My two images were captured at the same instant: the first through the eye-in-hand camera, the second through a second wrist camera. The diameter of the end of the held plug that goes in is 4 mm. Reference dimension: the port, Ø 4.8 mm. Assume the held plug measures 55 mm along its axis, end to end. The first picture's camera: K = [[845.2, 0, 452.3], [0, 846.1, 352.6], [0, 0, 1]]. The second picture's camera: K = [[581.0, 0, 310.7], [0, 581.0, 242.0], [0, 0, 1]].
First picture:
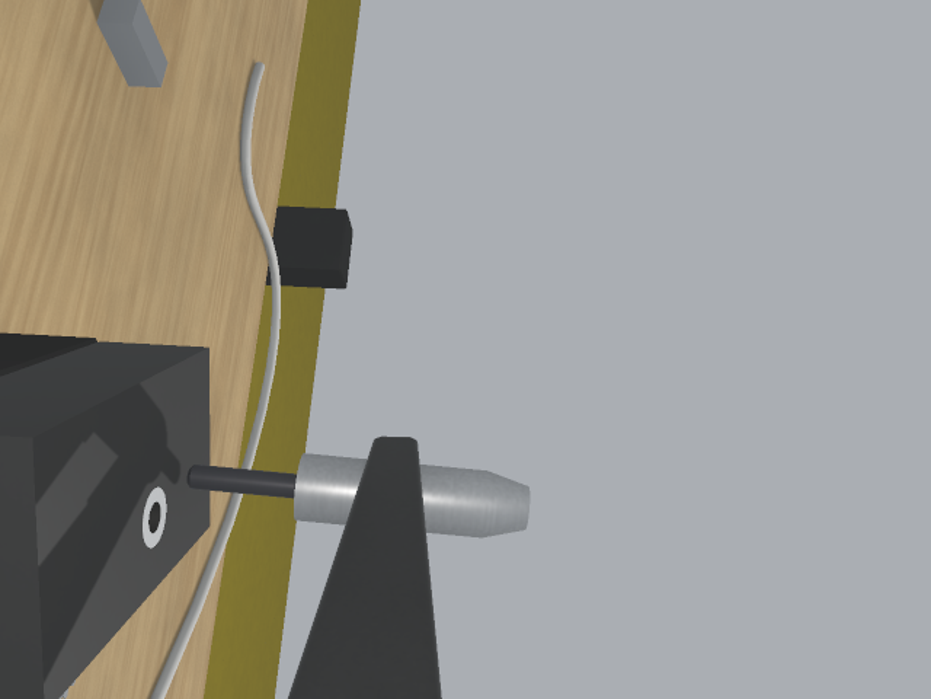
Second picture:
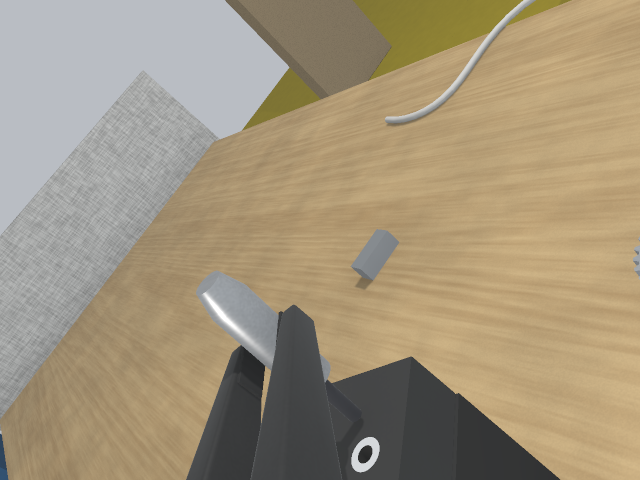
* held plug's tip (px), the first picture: (189,476)
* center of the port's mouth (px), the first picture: (154,517)
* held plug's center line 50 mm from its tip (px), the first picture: (494,505)
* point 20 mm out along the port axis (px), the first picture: (285,525)
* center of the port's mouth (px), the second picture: (365,454)
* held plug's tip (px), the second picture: (357,416)
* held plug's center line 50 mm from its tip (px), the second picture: (224,297)
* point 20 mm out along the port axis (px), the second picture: (309,415)
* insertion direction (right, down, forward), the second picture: [0.69, 0.60, 0.41]
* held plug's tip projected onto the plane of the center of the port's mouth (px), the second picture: (361,419)
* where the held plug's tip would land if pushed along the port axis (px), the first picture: (178,475)

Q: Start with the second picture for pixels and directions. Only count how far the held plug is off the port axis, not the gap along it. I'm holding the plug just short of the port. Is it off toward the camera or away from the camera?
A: It's off away from the camera.

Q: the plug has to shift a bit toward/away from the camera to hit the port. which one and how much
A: toward, 8.5 mm

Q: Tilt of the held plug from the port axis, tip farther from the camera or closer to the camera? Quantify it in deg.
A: farther, 1°

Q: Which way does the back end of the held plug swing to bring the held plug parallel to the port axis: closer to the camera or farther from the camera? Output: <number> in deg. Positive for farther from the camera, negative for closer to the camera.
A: 1

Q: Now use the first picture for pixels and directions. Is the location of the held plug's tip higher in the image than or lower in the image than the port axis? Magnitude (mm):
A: higher, 6.7 mm
